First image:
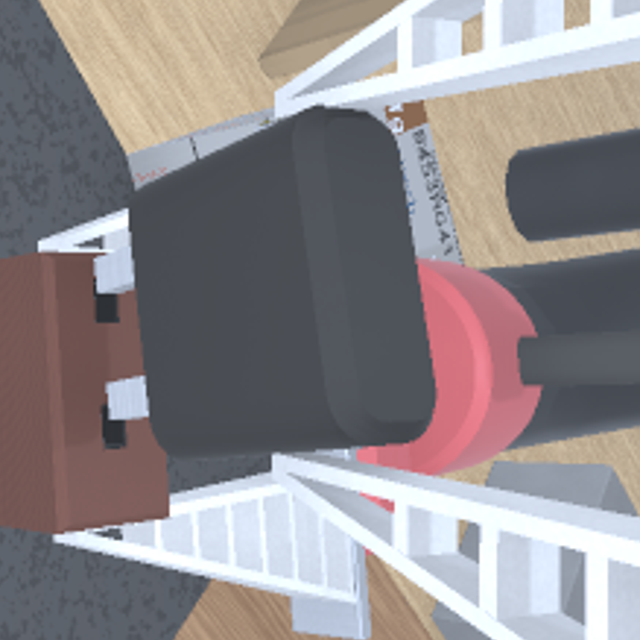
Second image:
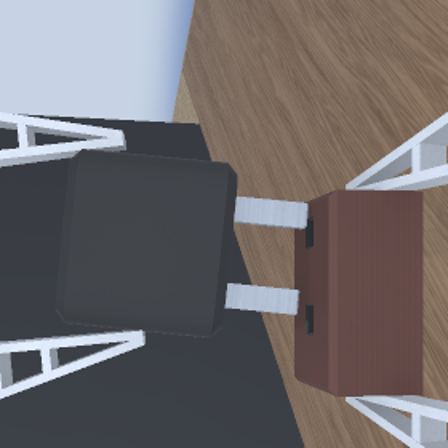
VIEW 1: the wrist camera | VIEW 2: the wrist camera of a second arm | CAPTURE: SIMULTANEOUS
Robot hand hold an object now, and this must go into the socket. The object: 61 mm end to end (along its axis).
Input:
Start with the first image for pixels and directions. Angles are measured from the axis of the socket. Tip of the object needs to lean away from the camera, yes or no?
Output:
No
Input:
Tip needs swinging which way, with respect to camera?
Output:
Toward the camera.
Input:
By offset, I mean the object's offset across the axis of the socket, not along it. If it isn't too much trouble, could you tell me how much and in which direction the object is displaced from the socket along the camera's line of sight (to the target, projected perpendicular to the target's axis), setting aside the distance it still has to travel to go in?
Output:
1.1 mm toward the camera
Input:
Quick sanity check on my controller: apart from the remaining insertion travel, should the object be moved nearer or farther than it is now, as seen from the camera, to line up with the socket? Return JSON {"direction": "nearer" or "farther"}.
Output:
{"direction": "farther"}
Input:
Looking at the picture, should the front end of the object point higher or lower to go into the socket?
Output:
higher
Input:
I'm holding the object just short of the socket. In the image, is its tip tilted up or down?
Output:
Down
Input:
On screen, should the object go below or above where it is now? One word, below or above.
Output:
below
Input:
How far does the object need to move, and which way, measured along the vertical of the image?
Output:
4.3 mm toward the bottom
